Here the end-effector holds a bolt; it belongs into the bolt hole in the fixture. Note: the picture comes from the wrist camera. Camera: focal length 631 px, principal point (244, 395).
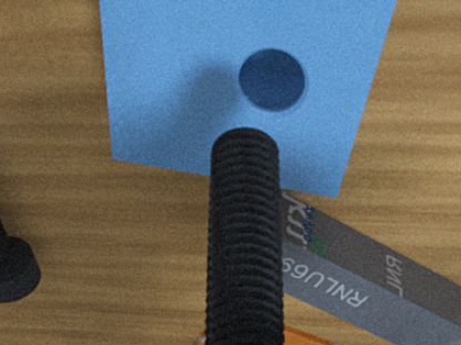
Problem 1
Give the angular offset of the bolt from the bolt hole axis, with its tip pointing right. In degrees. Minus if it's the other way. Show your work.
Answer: Tip at (244, 152)
20 mm back along its center line: (244, 267)
If it were straight, that would be at (225, 254)
The difference has a component of 21.0 px right
At about 7.82 px/mm, that's 21.0 / 7.82 = 2.7 mm
Its rear end leans asin(2.7 / 20) = 8° that way, so its tip points left
Answer: -8
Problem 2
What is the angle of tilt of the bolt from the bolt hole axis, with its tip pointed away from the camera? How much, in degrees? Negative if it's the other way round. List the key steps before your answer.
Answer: If it were straight, the bolt would be seen about 38° from end-on
It's seen about 44° from end-on
Its rear end leans 44 - 38 = 6° away from the camera, so its tip points toward the camera
Answer: -6
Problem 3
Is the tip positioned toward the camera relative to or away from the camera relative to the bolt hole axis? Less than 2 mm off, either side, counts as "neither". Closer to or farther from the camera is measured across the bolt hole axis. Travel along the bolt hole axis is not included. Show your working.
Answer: Tip at (244, 152), bolt hole at (271, 84)
Gap along the axis ≈ 22.7 mm
Pushed straight in, it lands at (261, 62)
Its miss has a component of 19.6 px toward the camera
Scale that way ≈ 5.82 px/mm
Offset = 19.6 / 5.82 = 3.4 mm
Answer: Toward
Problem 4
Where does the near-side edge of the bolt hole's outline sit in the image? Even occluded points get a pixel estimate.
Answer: (277, 52)
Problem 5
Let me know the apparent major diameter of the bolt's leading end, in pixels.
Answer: 67 px
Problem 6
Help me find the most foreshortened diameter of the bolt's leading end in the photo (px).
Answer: 51 px
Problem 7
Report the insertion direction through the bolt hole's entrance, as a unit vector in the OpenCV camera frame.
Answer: [0.12, -0.84, 0.52]
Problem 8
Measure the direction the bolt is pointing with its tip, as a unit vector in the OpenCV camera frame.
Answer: [0.00, -0.91, 0.42]
